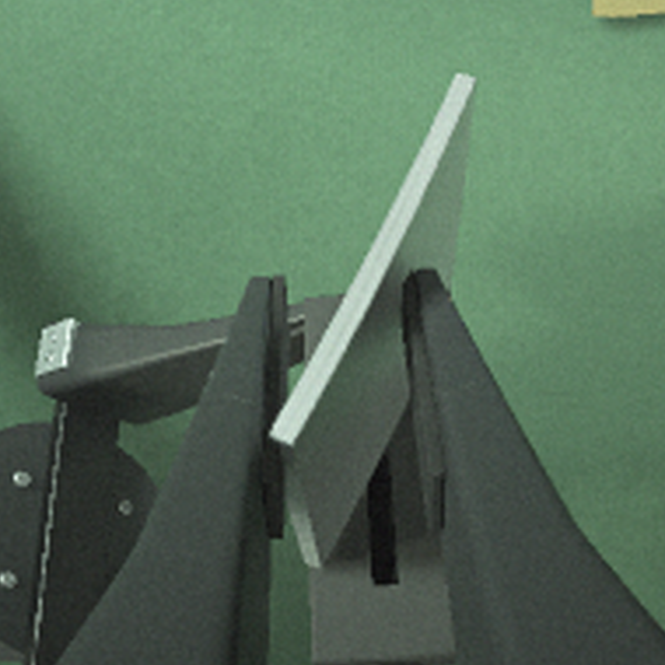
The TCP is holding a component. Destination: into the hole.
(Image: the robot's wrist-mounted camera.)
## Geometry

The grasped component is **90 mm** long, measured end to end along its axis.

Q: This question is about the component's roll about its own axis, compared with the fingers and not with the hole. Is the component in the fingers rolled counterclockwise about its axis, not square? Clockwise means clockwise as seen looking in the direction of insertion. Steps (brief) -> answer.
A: Across its leading end, its midline runs from (374, 434) to (389, 439)
Square in the fingers, that would run from (373, 437) to (389, 436)
So it's rolled about 26° clockwise
So: no
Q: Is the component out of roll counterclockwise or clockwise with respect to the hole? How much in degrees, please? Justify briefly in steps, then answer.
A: Across its leading end, its midline runs from (374, 434) to (389, 439)
Matched to the hole, that would run from (373, 437) to (389, 436)
So it's rolled about 26° clockwise
So: 26° clockwise
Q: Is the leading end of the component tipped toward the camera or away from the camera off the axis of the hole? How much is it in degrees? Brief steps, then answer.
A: Leading end at (381, 437)
50 mm back along its center line: (384, 350)
If it were straight, that would be at (384, 353)
The difference has a component of 2.8 px away from the camera
At about 5.16 px/mm, that's 2.8 / 5.16 = 0.5 mm
Its back end leans asin(0.5 / 50) = 1° that way, so its leading end points toward the camera
So: 1° toward
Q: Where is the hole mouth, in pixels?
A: (376, 441)
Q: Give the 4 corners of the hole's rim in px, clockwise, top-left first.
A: (356, 310), (378, 308), (398, 584), (372, 586)
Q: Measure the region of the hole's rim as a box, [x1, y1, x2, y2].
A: [356, 308, 398, 586]
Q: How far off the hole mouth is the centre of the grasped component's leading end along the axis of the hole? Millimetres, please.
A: Can't tell exactly at this size: probably 0 to 21 mm. A closer look would settle it.
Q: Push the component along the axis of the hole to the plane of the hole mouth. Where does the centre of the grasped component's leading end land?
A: (381, 439)
